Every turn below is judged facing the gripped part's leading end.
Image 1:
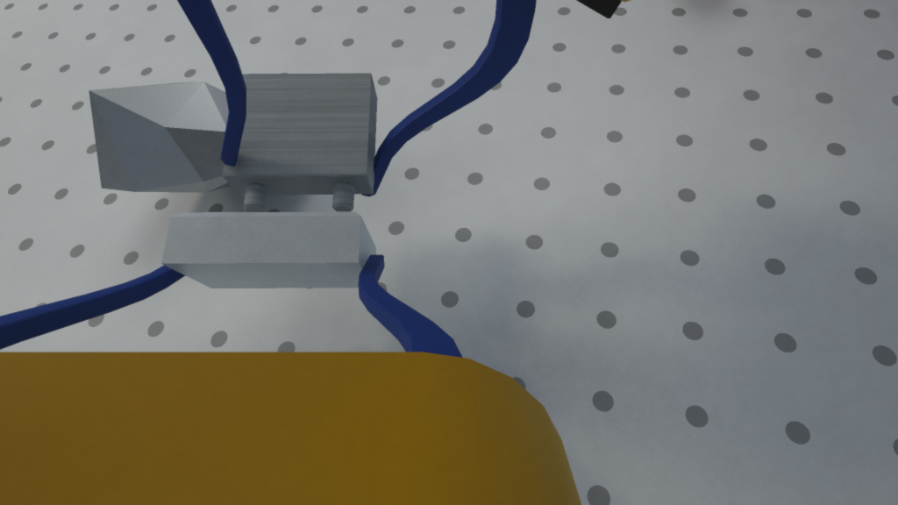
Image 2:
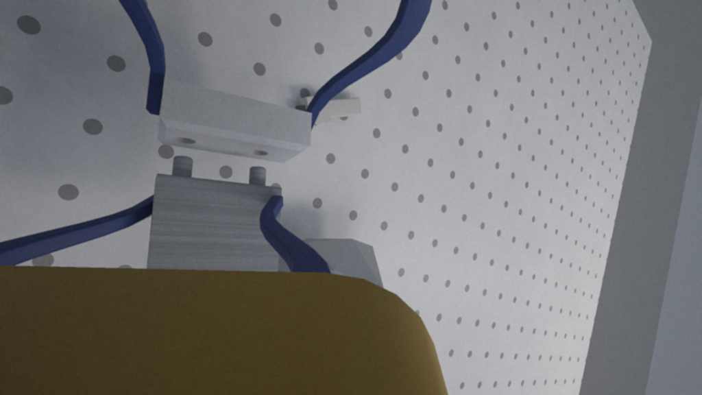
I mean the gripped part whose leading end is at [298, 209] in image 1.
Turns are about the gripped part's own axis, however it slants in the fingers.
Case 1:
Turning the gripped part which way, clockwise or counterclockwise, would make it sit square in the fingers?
Clockwise
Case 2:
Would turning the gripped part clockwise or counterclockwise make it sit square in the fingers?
Clockwise
